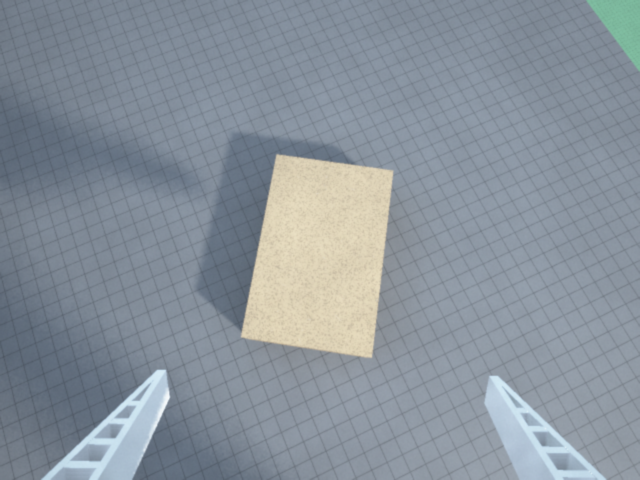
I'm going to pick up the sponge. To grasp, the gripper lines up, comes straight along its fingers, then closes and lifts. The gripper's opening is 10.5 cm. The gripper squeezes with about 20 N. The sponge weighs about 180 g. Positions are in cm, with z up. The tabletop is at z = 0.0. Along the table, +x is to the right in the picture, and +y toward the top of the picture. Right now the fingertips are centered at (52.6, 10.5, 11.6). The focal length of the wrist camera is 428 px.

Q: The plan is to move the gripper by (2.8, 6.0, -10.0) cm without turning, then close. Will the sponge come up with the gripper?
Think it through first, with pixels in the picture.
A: Open fingertips: (281, 267) and (459, 270)
Their height above the table: 1.5 cm
Way in: a finger hits the sponge at (278, 291).
Answer: No.
